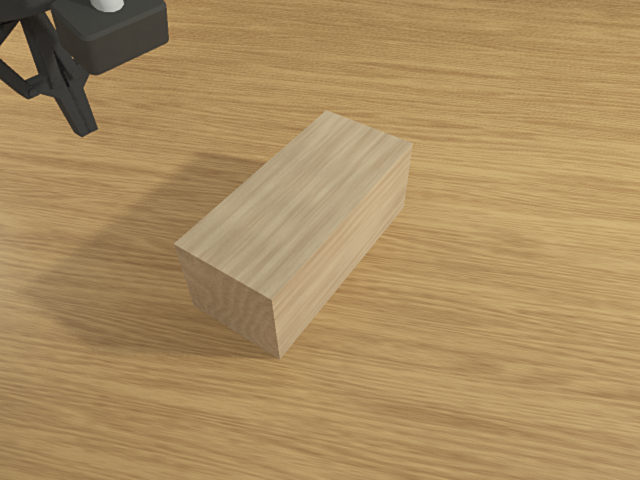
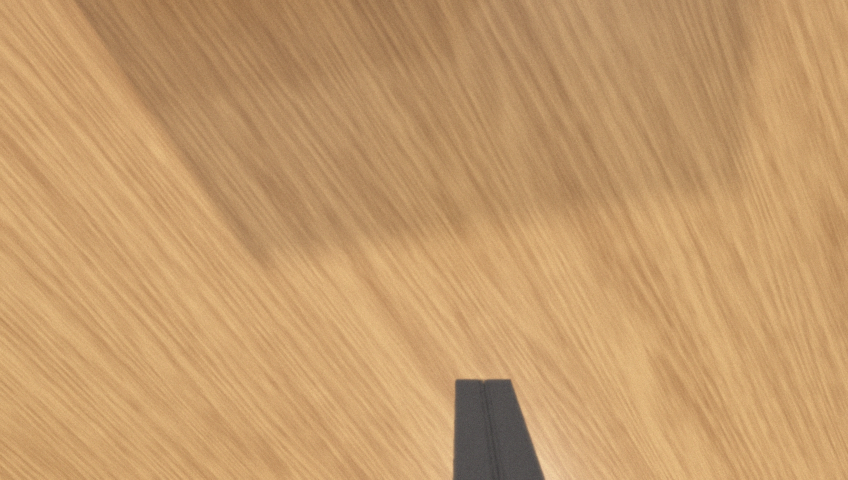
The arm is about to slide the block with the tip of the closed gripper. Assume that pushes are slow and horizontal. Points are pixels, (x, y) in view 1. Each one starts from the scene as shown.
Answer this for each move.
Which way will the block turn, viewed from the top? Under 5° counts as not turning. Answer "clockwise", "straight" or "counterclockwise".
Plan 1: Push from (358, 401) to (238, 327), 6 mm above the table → clockwise
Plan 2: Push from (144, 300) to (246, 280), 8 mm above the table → counterclockwise
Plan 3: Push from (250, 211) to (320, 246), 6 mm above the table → clockwise
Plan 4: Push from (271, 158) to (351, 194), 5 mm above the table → clockwise
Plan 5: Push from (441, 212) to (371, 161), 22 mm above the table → counterclockwise
